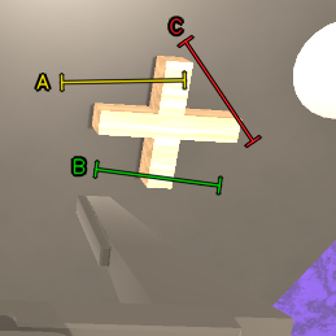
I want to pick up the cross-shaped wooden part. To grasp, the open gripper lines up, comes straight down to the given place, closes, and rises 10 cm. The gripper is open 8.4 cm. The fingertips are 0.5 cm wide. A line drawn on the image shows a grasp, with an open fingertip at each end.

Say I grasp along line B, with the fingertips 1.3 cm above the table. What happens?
It's held firmly, and lifts cleanly.
